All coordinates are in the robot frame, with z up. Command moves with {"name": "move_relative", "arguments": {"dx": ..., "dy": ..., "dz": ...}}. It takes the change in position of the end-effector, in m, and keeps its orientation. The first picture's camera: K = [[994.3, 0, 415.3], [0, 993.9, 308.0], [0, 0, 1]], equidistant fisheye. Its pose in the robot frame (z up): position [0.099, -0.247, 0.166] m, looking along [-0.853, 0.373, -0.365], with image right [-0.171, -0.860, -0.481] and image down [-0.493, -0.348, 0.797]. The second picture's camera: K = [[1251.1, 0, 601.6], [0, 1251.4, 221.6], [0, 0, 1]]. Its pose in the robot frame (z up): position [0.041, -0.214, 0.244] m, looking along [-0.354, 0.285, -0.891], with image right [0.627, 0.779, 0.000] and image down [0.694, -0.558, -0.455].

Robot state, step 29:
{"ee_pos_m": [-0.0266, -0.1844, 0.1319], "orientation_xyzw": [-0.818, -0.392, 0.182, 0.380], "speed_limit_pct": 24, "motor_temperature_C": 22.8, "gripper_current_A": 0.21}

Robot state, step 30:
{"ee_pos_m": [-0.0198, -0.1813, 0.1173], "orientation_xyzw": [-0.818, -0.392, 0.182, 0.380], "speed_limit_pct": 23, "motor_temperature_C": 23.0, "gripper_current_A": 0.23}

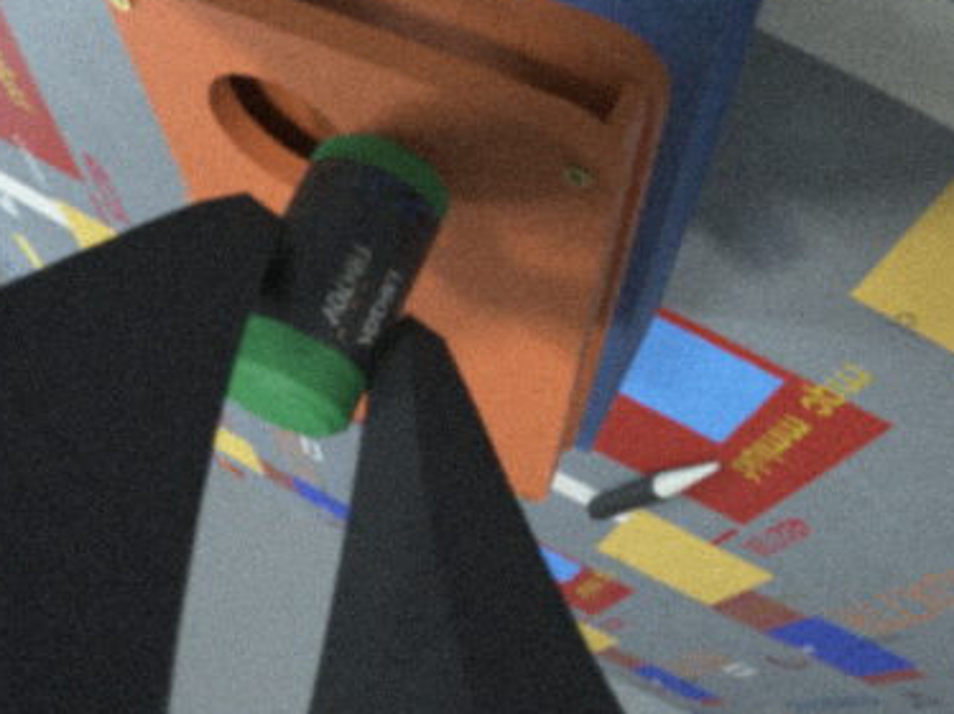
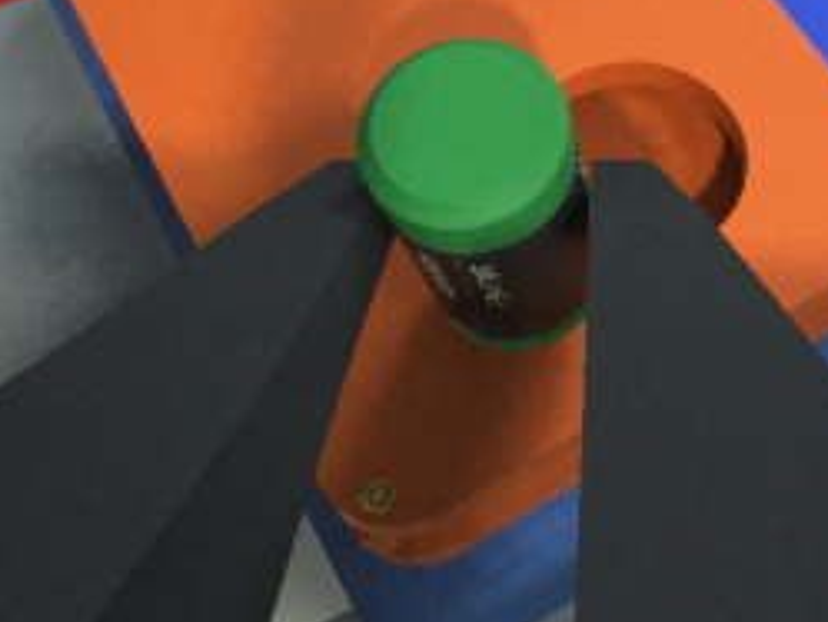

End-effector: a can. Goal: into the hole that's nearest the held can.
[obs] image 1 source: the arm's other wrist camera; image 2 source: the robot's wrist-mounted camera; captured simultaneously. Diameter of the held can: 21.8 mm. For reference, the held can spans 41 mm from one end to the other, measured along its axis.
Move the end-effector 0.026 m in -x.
{"name": "move_relative", "arguments": {"dx": -0.0260, "dy": 0.0000, "dz": 0.0000}}
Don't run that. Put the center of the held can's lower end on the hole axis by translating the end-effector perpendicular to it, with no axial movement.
{"name": "move_relative", "arguments": {"dx": -0.0058, "dy": 0.0231, "dz": 0.0000}}
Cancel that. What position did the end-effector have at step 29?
[-0.0266, -0.1844, 0.1319]
